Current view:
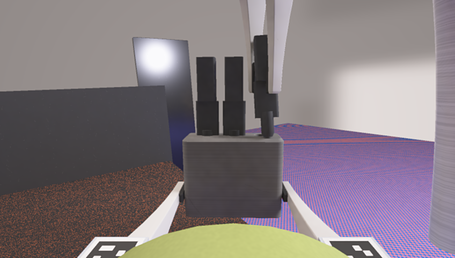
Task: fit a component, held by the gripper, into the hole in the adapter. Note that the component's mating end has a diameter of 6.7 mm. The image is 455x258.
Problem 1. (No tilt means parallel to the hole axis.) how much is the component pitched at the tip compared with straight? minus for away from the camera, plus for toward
+7.8°

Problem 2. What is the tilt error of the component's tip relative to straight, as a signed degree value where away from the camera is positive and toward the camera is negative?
-7.8°

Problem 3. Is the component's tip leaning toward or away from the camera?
It's leaning toward the camera.

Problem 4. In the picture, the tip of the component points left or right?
right

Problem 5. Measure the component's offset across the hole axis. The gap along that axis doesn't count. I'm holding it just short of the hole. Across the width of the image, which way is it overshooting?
To the right.
